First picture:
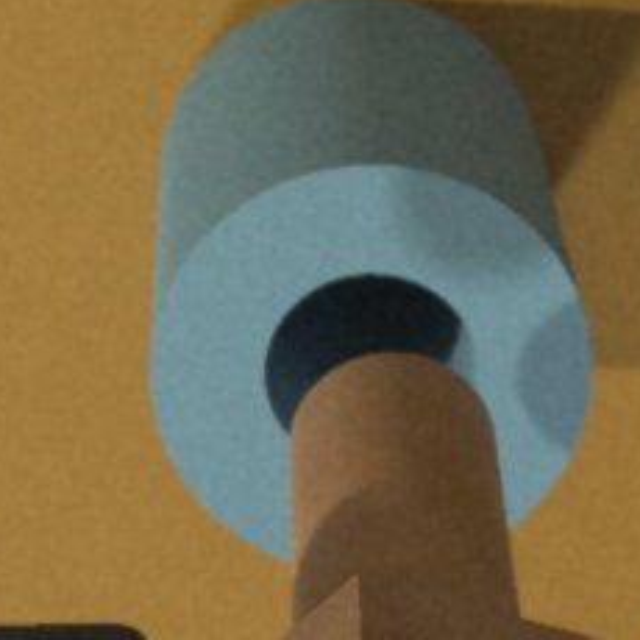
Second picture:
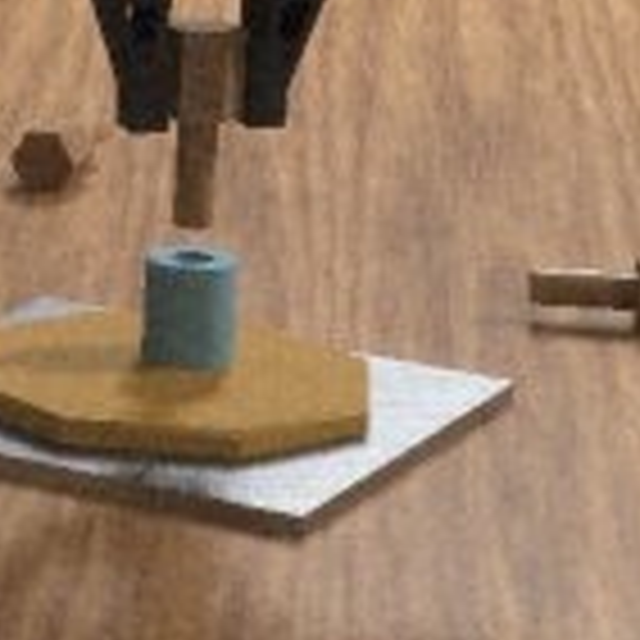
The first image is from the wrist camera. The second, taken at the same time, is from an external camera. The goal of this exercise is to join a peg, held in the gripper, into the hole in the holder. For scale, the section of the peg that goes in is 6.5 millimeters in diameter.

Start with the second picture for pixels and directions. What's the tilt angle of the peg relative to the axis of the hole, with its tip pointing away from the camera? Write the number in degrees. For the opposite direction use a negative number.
-2

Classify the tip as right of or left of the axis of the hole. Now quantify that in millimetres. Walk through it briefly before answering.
Tip at (192, 226), hole at (192, 257)
Gap along the axis ≈ 5.2 mm
Pushed straight in, it lands at (191, 258)
Its miss has a component of 1.1 px left
Scale that way ≈ 6.38 px/mm
Offset = 1.1 / 6.38 = 0.2 mm
Answer: 0.2 mm left

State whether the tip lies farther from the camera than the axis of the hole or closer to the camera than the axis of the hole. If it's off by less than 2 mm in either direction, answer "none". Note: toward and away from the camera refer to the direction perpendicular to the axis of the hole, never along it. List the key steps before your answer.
The second picture: tip at (192, 226), hole at (192, 257)
The first picture: tip at (392, 436), hole at (371, 373)
Let g be the gap along the axis, d the offset away from the second picture's camera, and s the offset to the right in the second picture
s ≈ -0.2 mm
In the second picture it looks 4.9 mm out along the axis: 0.97 g + 0.25 d = 4.9
In the first picture it looks 2.0 mm out along the axis: 0.45 g + 0.79 d - 0.42 s = 2.0
Solving: g = 5.2 mm, d = -0.5 mm
Answer: none
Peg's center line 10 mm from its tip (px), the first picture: (405, 621)
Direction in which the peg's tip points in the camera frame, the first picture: [0.02, -0.23, 0.97]
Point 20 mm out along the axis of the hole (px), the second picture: (197, 135)
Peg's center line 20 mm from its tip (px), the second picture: (198, 103)
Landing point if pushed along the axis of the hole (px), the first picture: (382, 358)

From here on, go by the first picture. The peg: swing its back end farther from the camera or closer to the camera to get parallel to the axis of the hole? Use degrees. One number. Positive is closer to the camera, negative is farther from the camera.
2

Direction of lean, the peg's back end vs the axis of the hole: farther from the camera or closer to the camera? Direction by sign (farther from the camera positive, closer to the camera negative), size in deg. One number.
2

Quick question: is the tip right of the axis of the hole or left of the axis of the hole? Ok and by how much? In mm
0.4 mm right

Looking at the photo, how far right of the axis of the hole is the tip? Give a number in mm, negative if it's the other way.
0.4
